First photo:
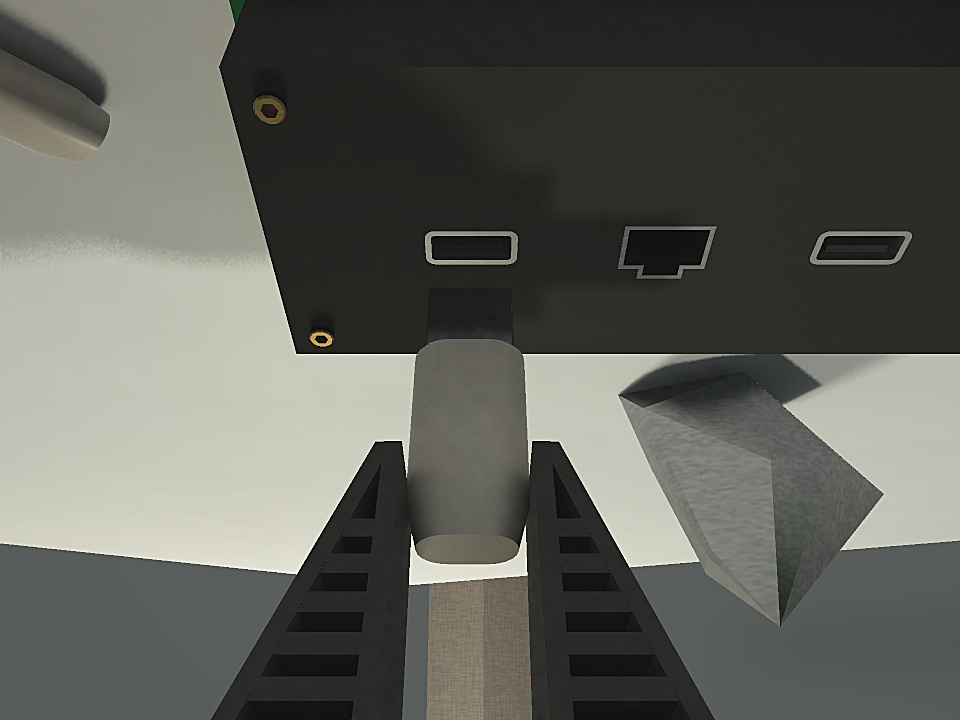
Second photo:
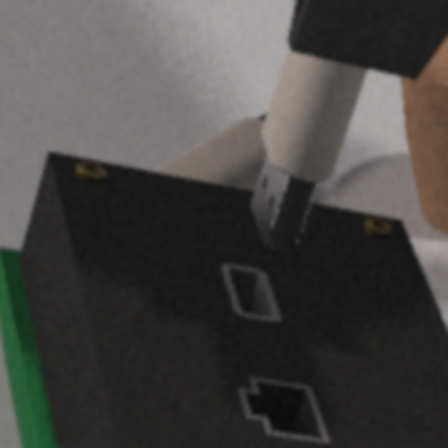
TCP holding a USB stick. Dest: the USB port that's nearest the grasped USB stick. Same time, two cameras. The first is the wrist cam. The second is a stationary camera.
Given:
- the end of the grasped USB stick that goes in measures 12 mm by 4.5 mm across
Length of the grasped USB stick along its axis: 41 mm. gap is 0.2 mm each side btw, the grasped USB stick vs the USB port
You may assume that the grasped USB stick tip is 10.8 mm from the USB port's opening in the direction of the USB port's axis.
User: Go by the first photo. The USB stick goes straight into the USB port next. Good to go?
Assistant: Yes. It's lined up and straight, so guide it straight in.
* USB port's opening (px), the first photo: (471, 247)
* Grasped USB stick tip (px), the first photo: (470, 297)
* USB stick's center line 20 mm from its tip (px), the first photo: (469, 406)
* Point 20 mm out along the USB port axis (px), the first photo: (470, 344)
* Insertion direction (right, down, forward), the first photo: [0.00, -0.77, 0.64]
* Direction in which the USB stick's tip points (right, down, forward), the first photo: [0.00, -0.77, 0.64]
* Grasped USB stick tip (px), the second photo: (272, 229)
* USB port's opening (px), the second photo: (250, 292)
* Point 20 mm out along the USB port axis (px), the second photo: (289, 173)
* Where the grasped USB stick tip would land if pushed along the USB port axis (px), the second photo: (251, 292)
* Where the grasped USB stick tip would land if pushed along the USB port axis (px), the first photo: (471, 247)
